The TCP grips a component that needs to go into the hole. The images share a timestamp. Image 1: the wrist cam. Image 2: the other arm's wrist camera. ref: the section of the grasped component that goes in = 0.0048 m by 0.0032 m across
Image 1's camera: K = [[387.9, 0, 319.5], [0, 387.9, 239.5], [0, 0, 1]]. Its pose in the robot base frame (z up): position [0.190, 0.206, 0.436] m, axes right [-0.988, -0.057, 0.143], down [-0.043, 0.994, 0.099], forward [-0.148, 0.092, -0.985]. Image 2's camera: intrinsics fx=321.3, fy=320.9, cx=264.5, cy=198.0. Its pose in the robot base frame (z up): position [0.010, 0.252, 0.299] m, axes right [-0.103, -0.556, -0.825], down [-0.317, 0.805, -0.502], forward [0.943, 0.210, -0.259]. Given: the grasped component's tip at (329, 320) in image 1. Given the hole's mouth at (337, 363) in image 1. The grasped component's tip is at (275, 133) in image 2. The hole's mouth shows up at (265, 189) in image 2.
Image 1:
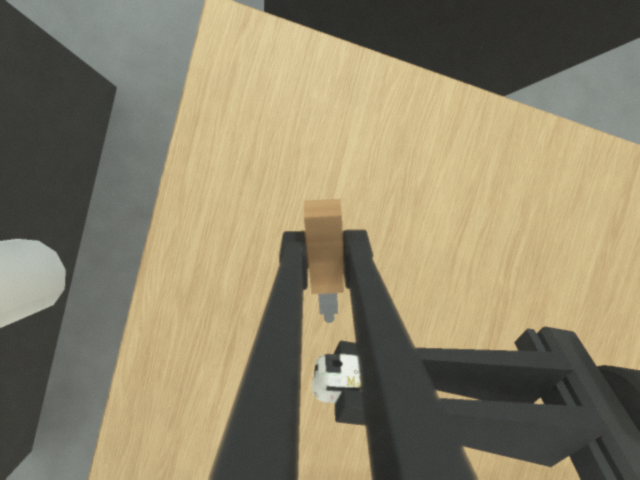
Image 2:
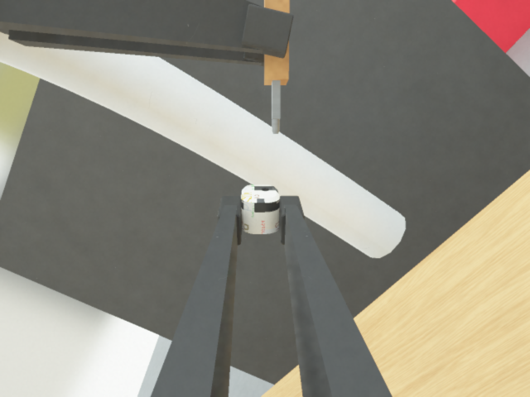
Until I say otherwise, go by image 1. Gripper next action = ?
Tilt the component's back end 10° to the right and 2° further from the camera, pivoting on its tip. Move the component 8 mm to the right and 3 mm nearer to the camera. Then slide it straight in.

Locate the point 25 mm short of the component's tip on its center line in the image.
(327, 280)

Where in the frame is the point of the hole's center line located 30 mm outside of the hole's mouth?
(348, 323)

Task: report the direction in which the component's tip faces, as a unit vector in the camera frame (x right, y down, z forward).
[0.05, 0.78, 0.63]

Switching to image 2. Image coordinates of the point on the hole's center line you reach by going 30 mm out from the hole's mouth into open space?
(265, 123)

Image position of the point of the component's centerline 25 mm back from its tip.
(275, 77)

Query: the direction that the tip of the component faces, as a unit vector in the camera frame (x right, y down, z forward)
[0.00, 0.99, 0.14]

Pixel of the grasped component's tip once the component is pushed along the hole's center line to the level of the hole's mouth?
(275, 185)

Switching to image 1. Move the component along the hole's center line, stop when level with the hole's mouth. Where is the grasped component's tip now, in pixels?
(322, 353)
